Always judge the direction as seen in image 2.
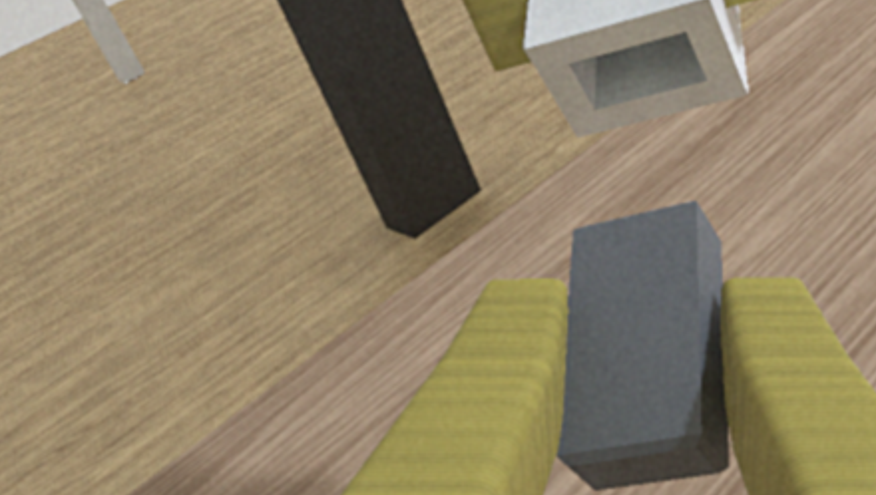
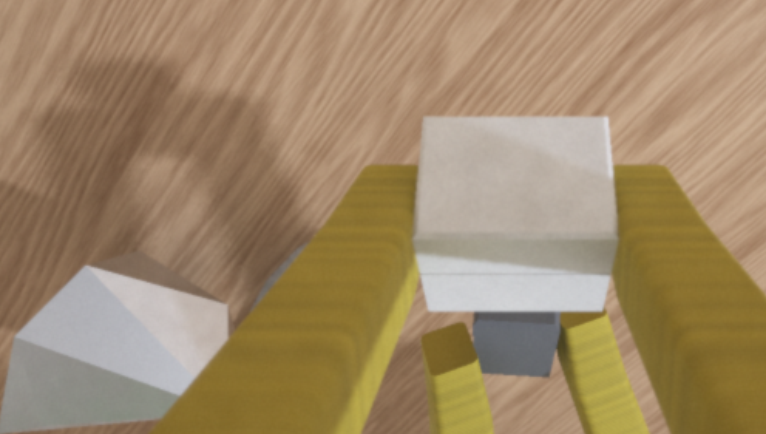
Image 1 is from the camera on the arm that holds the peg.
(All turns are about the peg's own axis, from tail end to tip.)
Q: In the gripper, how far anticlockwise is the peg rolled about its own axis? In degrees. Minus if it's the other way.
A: -22

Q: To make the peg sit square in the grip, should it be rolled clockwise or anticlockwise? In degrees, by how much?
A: Anticlockwise, 22°
